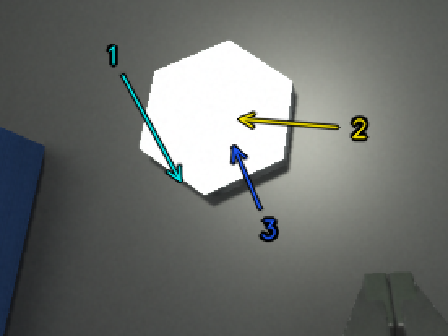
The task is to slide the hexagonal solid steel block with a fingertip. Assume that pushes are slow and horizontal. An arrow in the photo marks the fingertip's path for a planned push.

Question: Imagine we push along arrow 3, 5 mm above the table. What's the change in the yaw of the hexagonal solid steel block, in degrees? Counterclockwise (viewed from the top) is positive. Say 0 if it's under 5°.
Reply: 0

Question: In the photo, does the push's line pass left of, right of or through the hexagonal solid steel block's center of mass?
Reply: Through it

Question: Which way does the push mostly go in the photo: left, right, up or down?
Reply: up

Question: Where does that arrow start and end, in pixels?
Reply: From (260, 208) to (234, 147)
